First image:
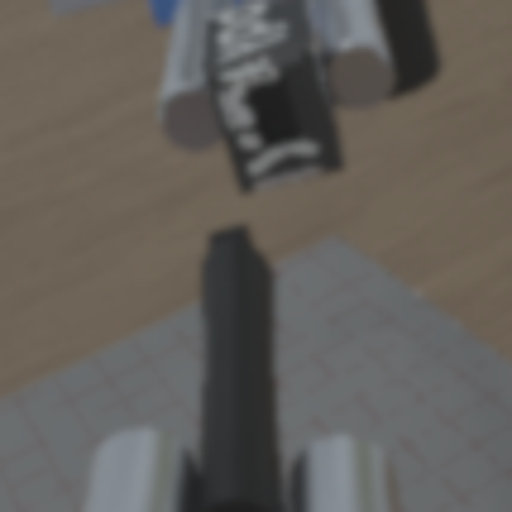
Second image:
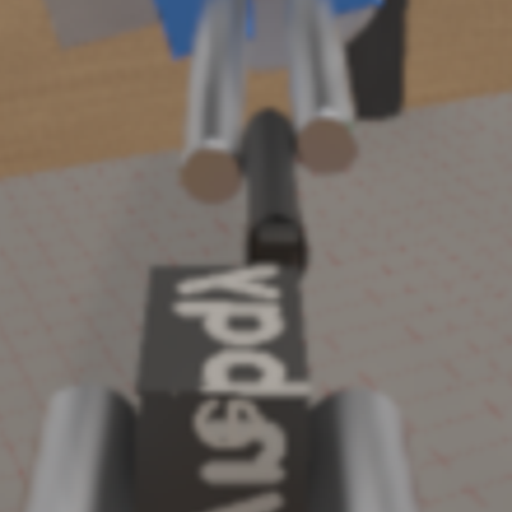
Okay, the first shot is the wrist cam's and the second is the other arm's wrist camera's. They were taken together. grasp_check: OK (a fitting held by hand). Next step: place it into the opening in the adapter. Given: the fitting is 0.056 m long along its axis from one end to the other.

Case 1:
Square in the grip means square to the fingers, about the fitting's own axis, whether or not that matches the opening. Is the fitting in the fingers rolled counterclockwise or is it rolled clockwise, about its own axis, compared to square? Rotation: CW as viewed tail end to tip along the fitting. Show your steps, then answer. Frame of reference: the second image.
Across its tip, its midline runs from (258, 271) to (295, 272)
Square in the fingers, that would run from (259, 277) to (295, 267)
So it's rolled about 18° counterclockwise
=> counterclockwise

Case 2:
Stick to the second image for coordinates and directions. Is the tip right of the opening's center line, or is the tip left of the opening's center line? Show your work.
Tip at (277, 272), opening at (221, 327)
Gap along the axis ≈ 29.0 mm
Pushed straight in, it lands at (284, 387)
Its miss has a component of 61.1 px right
Scale that way ≈ 7.76 px/mm
Offset = 61.1 / 7.76 = 7.9 mm
=> right

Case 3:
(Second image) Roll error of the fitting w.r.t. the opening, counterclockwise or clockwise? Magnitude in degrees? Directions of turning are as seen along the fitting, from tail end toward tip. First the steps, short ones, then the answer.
Across its tip, its midline runs from (258, 271) to (295, 272)
Matched to the opening, that would run from (258, 272) to (295, 272)
So it's rolled about 1° counterclockwise
=> counterclockwise, 1°

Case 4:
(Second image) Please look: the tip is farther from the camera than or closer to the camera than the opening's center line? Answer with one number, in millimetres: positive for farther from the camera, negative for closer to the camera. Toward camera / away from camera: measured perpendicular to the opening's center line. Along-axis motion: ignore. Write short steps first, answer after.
The second image: tip at (277, 272), opening at (221, 327)
The first image: tip at (237, 257), opening at (273, 114)
Let g be the gap along the axis, d the offset away from the second image's camera, and s the offset to the right in the second image
s ≈ 7.9 mm
In the second image it looks 8.3 mm out along the axis: 0.54 g - 0.84 d + 0.04 s = 8.3
In the first image it looks 20.6 mm out along the axis: 0.38 g + 0.91 d + 0.17 s = 20.6
Solving: g = 28.9 mm, d = 9.1 mm
=> 9.1

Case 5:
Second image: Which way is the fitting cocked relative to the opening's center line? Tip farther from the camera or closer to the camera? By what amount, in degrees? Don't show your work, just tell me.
closer, 4°

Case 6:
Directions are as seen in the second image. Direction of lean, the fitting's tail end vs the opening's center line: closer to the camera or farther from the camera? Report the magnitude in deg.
farther, 4°
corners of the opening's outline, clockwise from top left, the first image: (245, 87), (283, 77), (301, 140), (264, 150)
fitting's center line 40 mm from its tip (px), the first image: (240, 444)
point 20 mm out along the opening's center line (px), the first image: (275, 165)
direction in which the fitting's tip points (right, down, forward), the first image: [-0.03, -0.36, 0.93]
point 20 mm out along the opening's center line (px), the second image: (223, 250)
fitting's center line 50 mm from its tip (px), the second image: (269, 152)
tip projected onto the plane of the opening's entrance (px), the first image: (239, 172)
